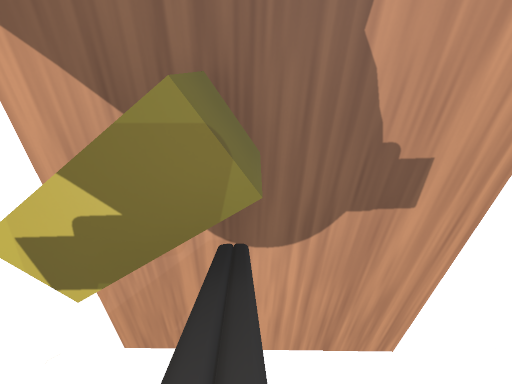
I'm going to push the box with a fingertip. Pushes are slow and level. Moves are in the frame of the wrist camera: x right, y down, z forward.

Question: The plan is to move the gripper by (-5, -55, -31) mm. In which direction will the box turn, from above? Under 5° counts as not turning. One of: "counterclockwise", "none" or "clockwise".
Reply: counterclockwise

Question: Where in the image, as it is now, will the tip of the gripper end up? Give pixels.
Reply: (209, 96)
